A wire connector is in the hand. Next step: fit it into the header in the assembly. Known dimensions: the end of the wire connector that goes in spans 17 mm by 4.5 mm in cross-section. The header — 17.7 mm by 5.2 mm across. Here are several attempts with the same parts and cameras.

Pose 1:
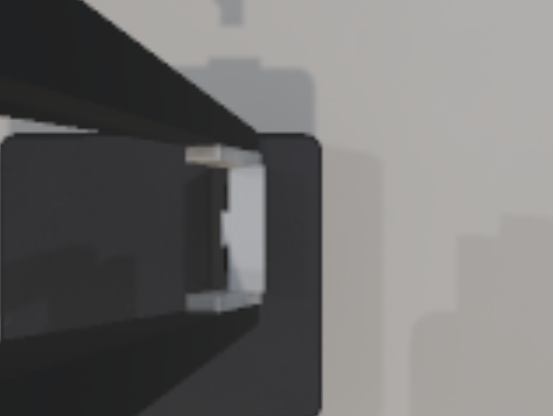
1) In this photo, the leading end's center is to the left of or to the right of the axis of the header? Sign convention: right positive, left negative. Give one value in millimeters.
0
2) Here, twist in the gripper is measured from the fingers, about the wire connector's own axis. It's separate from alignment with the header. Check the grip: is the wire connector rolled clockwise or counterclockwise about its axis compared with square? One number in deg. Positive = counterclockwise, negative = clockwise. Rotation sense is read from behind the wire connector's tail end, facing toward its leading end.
0
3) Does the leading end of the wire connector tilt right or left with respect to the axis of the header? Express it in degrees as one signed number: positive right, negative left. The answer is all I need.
0
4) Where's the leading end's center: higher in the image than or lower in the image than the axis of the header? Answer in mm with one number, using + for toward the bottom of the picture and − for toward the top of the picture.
0
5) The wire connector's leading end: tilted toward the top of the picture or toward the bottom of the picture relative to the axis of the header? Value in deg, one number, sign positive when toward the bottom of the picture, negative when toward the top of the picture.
0
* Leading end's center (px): (242, 228)

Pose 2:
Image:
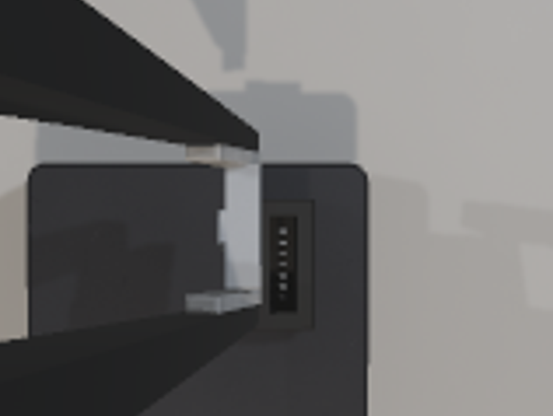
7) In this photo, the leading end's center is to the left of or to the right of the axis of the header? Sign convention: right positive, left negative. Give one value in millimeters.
-7
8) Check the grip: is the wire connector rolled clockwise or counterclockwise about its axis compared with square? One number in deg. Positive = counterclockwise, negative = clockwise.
0
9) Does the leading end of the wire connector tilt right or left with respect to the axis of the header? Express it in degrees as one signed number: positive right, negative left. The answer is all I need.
4
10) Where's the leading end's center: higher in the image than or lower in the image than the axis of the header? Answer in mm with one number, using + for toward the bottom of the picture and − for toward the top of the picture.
-4
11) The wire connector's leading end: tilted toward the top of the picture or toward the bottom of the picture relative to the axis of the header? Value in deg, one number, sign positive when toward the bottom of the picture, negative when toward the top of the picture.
9
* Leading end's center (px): (246, 241)

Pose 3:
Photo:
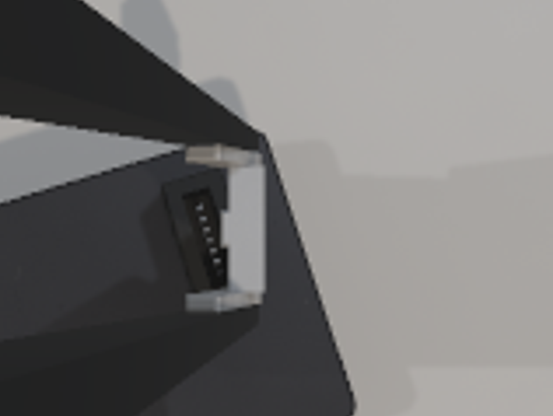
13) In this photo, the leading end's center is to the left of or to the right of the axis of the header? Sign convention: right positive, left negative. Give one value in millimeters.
5
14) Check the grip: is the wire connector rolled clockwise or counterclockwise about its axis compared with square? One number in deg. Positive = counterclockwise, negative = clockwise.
0
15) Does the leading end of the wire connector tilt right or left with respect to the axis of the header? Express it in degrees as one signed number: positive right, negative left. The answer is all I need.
3
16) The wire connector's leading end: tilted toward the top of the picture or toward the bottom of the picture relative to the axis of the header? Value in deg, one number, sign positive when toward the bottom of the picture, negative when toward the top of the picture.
-9
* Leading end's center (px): (242, 228)

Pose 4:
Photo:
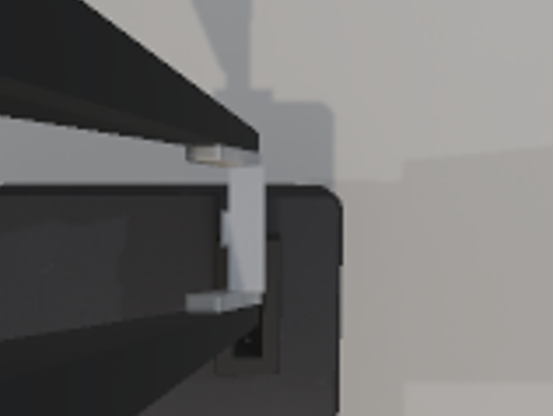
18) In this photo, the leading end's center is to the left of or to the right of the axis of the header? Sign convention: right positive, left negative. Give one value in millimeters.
-1
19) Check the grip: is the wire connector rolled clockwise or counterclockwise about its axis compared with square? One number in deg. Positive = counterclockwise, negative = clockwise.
0
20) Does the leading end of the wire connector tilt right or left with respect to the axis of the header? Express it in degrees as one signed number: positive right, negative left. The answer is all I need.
0
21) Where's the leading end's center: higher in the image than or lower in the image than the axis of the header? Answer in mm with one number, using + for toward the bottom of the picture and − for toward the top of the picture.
-14
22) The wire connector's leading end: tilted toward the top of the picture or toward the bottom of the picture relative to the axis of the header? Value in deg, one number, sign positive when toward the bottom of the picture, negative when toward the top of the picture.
8
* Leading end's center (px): (242, 228)

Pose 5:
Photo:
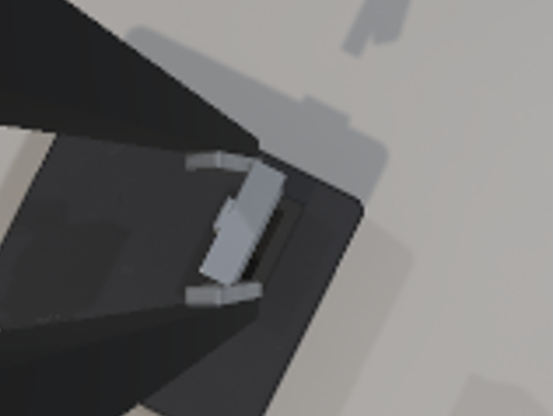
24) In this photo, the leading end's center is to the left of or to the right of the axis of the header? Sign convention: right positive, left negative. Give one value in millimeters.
0
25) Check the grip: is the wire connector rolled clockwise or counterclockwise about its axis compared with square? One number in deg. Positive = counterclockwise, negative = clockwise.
-27
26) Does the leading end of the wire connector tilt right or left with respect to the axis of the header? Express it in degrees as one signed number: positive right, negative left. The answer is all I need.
0
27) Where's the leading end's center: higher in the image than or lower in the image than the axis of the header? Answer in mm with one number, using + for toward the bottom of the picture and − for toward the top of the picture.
0
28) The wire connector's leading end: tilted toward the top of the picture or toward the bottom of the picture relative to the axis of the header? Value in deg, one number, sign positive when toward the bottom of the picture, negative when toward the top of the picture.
0
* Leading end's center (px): (246, 233)

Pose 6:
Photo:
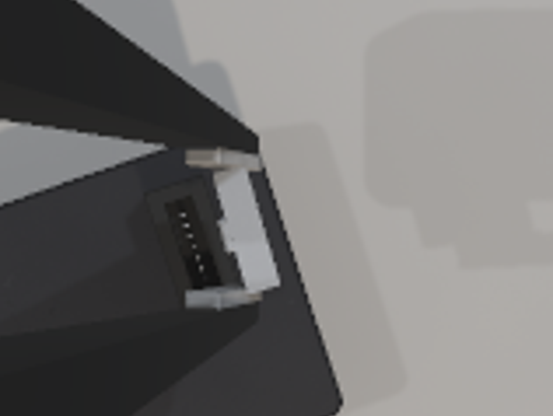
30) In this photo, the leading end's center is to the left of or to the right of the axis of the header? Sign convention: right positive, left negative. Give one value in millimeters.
8
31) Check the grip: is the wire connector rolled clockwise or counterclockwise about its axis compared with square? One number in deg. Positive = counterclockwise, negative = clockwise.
16
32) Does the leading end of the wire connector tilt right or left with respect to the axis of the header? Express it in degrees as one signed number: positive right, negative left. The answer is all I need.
0
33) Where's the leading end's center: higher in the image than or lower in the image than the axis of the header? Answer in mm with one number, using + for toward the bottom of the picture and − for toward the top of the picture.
-3
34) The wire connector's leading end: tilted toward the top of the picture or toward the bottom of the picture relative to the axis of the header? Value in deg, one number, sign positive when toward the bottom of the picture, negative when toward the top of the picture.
0
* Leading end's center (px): (242, 229)

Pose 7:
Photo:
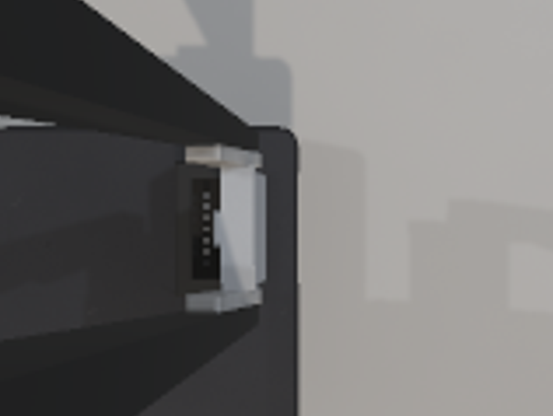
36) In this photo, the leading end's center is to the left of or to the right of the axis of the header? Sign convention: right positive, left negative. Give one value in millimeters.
8
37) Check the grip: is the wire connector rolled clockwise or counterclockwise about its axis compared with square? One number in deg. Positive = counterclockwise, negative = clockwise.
1
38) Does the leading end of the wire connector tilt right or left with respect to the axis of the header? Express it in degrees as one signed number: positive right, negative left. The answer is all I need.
10
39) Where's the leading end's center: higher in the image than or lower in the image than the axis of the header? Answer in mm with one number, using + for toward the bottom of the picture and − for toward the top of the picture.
0
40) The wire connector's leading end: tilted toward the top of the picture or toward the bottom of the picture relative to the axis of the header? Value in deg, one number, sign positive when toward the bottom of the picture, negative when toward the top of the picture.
0
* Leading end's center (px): (252, 227)

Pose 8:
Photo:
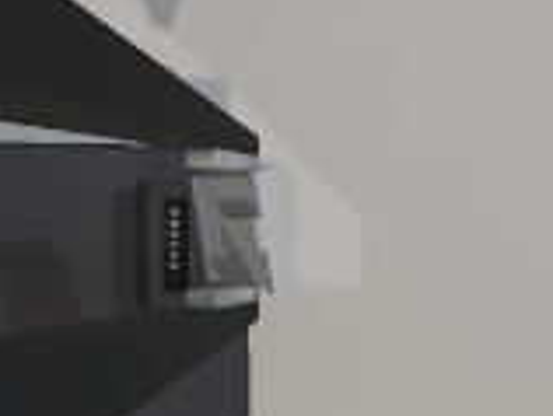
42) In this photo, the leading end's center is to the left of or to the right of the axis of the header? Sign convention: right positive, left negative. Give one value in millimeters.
0
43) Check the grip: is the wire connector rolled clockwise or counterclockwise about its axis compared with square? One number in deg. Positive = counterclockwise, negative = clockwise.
13
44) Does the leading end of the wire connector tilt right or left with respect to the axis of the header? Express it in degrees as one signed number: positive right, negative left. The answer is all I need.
-21
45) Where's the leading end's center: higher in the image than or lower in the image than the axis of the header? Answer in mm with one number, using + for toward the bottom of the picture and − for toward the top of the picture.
-4
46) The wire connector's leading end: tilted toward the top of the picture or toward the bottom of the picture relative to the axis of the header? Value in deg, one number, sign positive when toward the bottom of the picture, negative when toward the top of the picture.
-1
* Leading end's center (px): (209, 226)
